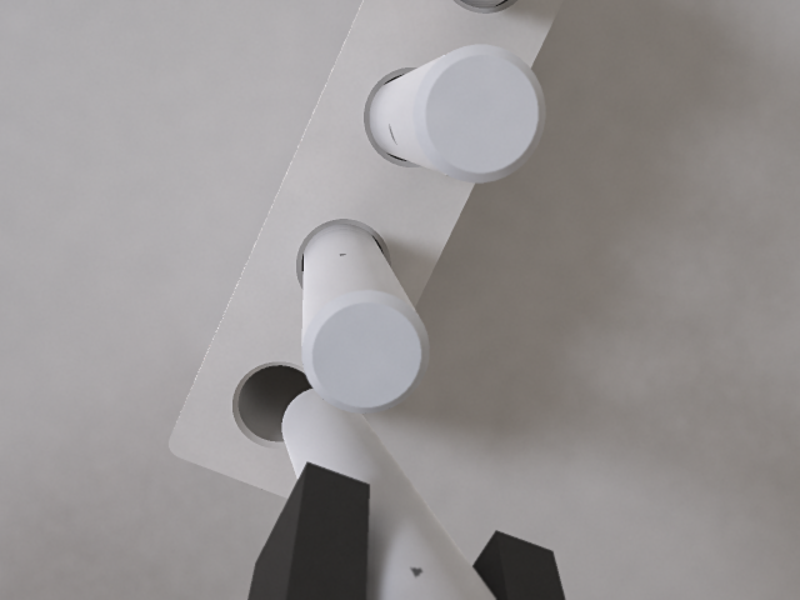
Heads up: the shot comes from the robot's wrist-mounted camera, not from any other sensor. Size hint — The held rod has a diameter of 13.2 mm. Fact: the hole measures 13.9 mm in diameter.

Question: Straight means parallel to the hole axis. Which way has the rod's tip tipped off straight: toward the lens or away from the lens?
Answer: Away from the lens, by 5°.

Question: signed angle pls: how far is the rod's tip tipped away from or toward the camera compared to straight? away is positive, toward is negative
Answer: +5°

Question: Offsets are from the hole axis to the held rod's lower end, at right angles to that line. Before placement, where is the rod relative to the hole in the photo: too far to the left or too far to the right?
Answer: It's too far to the right.

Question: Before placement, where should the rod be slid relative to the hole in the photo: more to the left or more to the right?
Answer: It should be slid more to the left.

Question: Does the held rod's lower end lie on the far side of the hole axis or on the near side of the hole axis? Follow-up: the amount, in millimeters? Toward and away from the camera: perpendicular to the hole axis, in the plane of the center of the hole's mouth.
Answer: 2 mm to the far side

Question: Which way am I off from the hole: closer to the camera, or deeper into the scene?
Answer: Deeper into the scene.

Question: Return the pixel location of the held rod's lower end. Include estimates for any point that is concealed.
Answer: [320, 423]

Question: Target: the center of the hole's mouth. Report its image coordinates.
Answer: [279, 405]

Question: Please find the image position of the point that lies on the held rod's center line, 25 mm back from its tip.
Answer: [347, 475]

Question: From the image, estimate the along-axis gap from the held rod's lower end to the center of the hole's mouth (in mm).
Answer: 2

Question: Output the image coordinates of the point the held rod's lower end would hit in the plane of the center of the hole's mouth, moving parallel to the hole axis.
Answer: [320, 419]
